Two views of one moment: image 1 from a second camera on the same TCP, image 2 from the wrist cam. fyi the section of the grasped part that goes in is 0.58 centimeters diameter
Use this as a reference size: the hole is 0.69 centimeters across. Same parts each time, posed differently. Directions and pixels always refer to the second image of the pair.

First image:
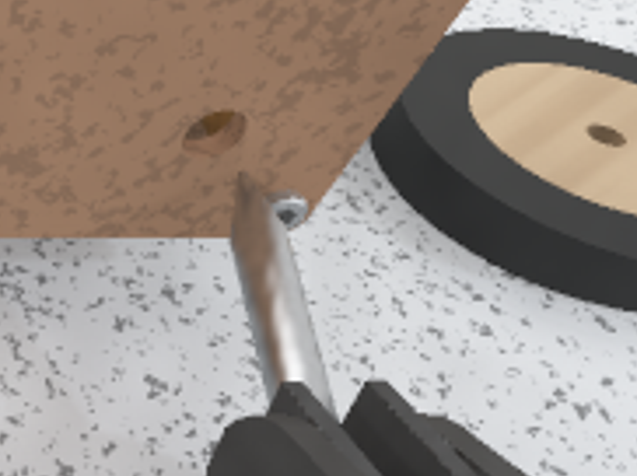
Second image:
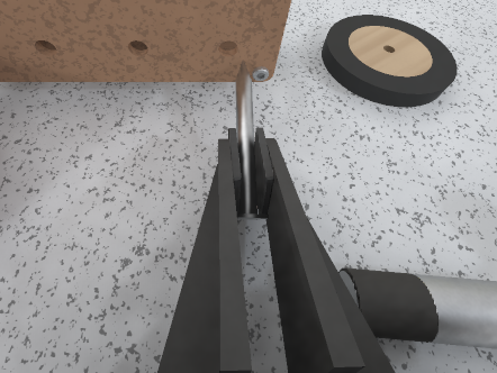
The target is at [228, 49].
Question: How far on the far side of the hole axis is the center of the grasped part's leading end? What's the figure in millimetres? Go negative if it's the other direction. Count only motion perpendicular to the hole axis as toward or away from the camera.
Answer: 6

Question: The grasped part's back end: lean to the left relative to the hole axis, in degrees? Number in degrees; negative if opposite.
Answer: 3

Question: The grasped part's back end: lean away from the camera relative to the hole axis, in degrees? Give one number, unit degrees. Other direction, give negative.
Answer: 15

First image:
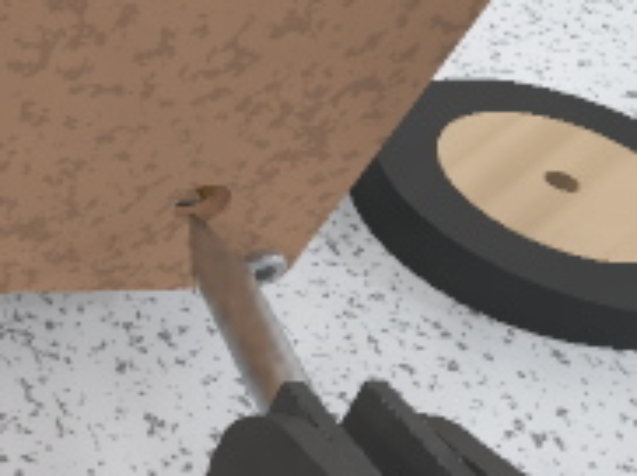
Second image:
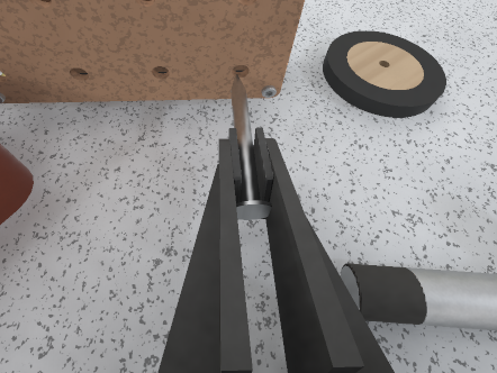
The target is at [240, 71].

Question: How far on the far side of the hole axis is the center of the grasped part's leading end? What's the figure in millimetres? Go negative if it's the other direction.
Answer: 0

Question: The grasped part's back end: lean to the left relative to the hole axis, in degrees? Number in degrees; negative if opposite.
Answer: 0

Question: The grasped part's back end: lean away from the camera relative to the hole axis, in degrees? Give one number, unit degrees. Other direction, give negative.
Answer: 0

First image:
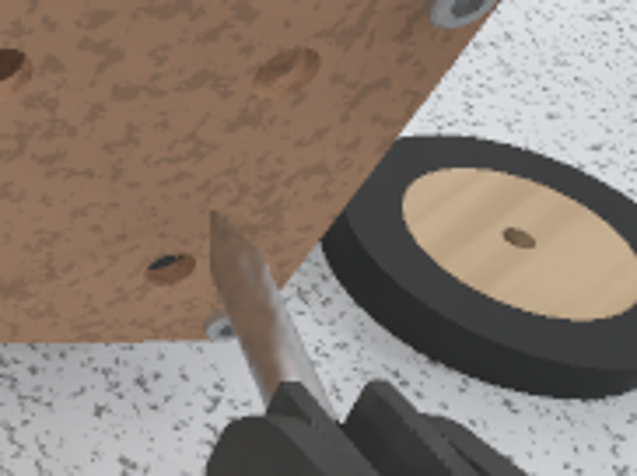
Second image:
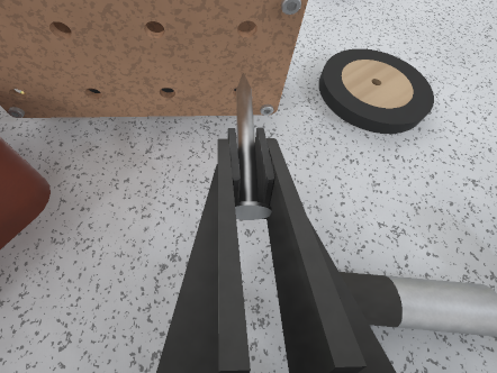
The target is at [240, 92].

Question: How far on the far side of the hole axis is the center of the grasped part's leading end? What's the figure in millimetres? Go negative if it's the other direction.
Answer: -12

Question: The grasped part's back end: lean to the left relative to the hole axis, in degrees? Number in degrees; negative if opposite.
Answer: 3

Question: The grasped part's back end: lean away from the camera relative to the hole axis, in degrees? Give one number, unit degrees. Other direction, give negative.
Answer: 0

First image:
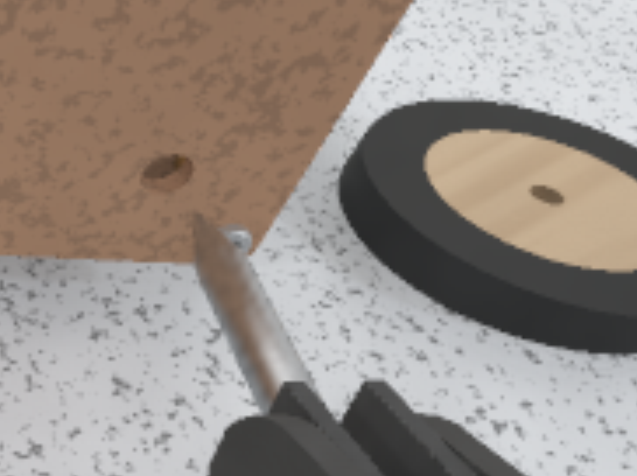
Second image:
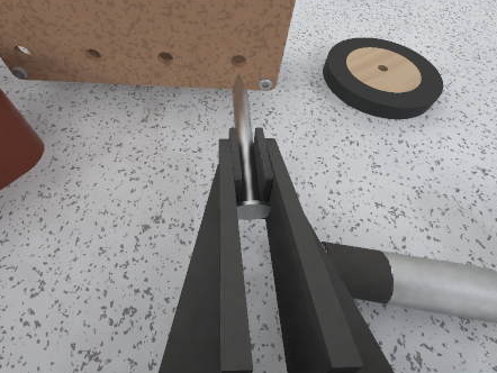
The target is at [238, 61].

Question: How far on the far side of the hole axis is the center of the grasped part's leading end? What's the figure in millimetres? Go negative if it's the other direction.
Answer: -2

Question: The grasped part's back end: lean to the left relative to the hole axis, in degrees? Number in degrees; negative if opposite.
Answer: -4

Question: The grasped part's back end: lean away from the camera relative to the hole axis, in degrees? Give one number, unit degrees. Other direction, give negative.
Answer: 3
